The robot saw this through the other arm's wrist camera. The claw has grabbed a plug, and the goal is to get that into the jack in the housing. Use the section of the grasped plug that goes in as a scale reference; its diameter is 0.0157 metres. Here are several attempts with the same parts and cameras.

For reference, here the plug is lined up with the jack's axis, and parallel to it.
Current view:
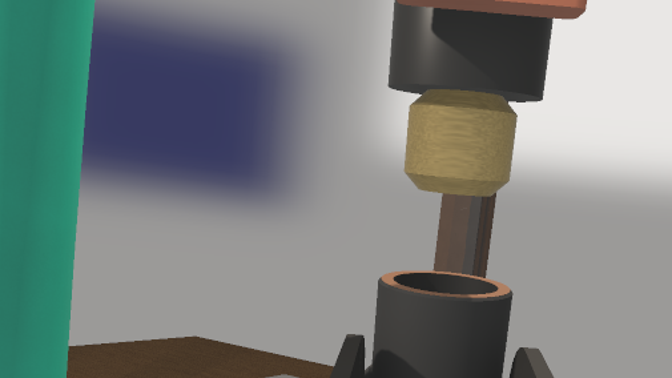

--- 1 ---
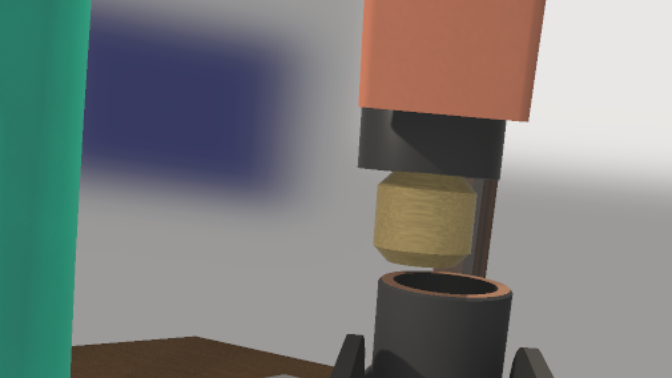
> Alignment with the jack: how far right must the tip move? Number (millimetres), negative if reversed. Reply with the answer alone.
+4
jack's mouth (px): (445, 283)
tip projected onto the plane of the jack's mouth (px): (419, 275)
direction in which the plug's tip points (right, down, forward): [-0.09, 0.97, 0.22]

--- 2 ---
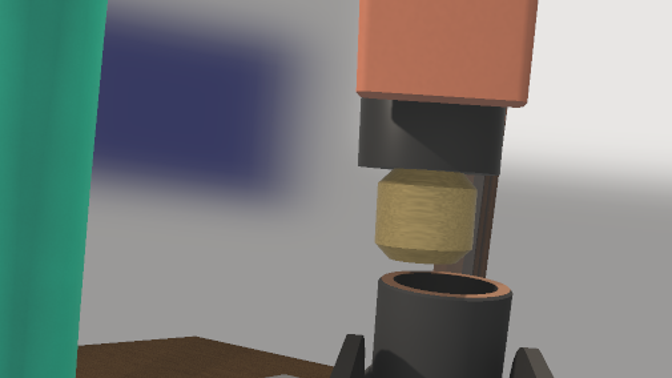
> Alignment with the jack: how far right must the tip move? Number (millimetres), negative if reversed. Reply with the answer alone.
+4
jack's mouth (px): (445, 283)
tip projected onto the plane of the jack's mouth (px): (421, 275)
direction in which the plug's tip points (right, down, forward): [-0.07, 0.98, 0.21]

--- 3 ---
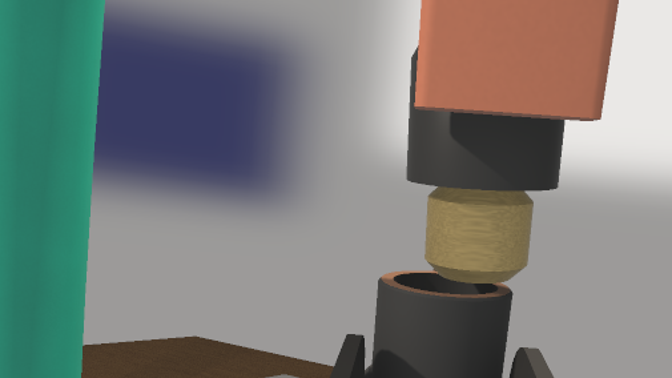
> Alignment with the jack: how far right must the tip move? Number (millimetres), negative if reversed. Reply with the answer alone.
-4
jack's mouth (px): (445, 283)
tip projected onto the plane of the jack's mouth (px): (473, 286)
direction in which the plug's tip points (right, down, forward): [-0.04, 0.95, 0.30]

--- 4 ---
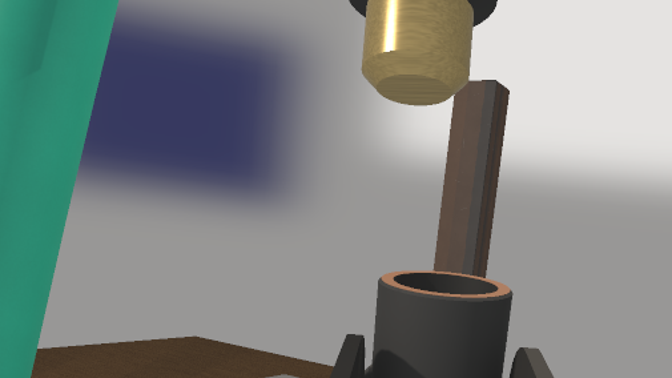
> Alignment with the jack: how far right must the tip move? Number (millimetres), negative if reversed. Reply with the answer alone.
+7
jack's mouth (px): (445, 283)
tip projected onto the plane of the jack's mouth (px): (398, 278)
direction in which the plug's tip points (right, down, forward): [-0.08, 1.00, -0.06]

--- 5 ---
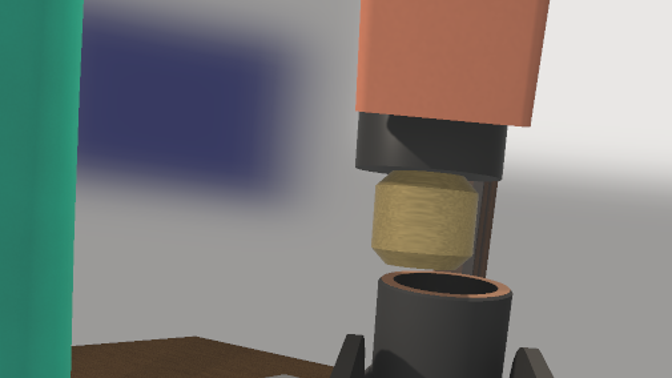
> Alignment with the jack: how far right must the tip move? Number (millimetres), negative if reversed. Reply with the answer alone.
+4
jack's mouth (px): (445, 283)
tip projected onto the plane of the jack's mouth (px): (419, 280)
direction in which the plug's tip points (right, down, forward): [-0.08, 0.98, 0.16]

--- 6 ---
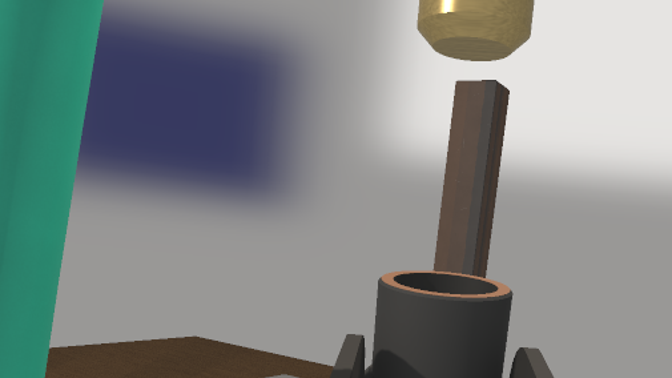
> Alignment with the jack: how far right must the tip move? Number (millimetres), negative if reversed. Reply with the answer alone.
0
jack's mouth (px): (445, 283)
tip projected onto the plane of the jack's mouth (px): (447, 286)
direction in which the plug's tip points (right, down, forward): [-0.10, 0.99, 0.11]

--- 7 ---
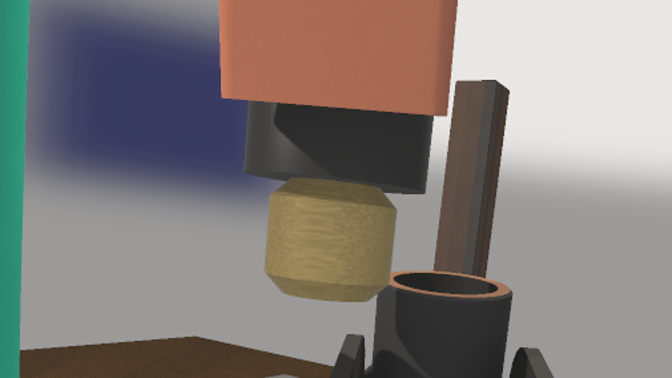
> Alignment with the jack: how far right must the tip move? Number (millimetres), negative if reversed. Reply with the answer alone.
+16
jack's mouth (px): (445, 283)
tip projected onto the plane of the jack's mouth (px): (325, 302)
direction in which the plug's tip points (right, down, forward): [-0.11, 0.98, 0.15]
